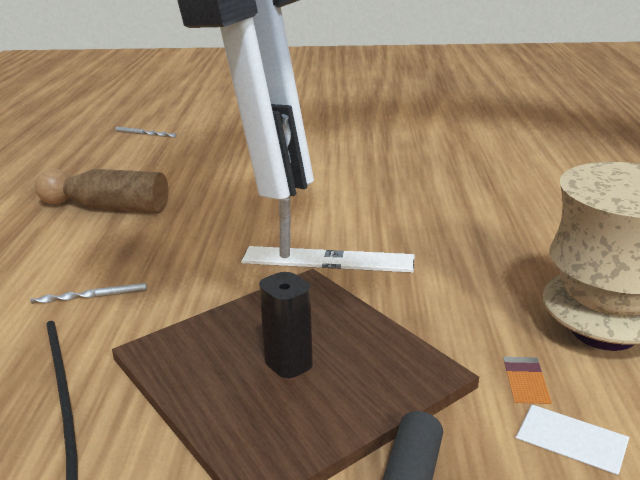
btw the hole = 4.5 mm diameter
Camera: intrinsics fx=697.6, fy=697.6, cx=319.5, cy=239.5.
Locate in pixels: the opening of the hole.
[284, 286]
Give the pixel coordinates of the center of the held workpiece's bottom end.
[284, 255]
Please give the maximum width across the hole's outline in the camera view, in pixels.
11 px
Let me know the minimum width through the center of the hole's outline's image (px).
6 px
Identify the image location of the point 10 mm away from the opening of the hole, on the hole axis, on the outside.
[283, 264]
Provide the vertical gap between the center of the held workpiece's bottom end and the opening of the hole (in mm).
14.9 mm
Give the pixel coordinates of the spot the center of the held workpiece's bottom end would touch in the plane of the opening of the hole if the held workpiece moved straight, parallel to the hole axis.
[286, 288]
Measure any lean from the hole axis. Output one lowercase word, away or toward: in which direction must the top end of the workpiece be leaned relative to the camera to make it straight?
away
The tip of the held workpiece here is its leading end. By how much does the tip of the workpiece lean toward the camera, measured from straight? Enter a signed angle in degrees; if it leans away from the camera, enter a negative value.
-3.5°
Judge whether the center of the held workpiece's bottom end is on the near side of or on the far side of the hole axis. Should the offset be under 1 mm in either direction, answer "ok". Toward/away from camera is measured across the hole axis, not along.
Near side
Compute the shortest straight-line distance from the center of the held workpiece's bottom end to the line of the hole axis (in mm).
1.8 mm
